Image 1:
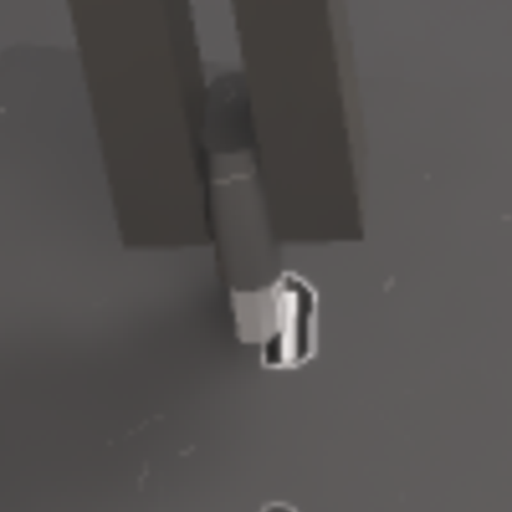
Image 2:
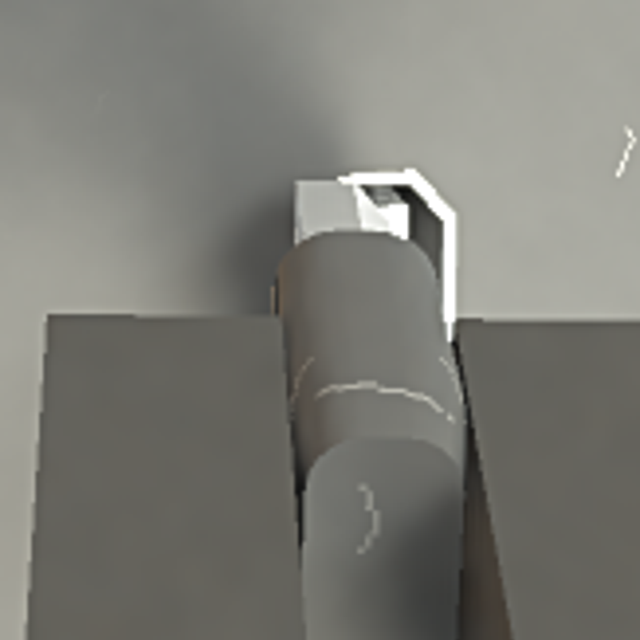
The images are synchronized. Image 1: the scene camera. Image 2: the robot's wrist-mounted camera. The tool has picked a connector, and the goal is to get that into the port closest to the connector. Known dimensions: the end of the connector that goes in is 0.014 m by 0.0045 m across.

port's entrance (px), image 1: (289, 321)
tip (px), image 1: (263, 302)
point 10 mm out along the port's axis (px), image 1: (296, 258)
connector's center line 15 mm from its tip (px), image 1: (248, 206)
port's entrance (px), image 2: (394, 319)
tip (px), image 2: (338, 315)
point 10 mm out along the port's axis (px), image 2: (452, 401)
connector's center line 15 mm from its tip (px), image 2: (358, 446)
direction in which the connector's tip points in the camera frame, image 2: [0.04, -0.38, 0.92]
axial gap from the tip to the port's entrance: 1.5 mm
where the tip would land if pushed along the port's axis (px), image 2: (331, 303)
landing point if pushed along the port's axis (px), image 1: (262, 311)
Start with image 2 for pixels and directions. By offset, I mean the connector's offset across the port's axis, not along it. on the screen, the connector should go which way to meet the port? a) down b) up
a
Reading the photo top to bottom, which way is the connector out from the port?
Toward the top
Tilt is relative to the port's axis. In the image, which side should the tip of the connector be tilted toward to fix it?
Left
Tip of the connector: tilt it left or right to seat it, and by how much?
Left by 11°
